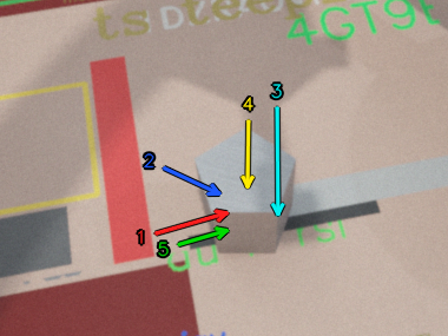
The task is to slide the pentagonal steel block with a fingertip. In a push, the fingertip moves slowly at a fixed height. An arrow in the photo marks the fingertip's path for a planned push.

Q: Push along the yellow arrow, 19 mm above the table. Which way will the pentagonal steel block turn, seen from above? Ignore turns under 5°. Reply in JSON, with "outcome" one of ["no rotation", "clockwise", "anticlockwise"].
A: {"outcome": "no rotation"}
